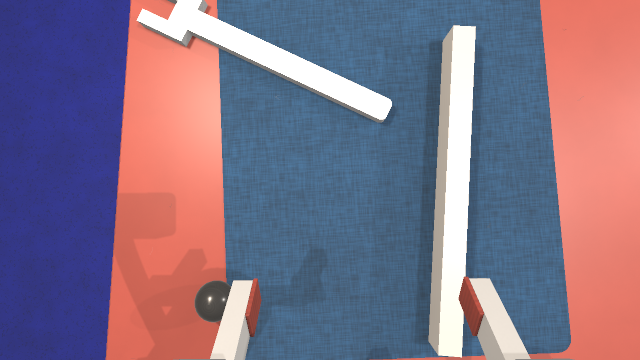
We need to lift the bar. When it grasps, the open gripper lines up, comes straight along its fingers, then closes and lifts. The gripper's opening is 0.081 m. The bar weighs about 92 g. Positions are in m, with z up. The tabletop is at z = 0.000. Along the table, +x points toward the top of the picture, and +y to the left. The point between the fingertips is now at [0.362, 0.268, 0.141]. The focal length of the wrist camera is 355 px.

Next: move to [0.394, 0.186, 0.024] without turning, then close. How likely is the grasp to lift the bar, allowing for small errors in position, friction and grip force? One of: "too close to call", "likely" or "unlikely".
likely

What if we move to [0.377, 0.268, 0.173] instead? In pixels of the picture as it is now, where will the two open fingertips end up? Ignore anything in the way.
[239, 266] and [497, 263]

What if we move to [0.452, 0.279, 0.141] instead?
[234, 74] and [427, 68]

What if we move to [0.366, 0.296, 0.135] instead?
[196, 274] and [386, 272]
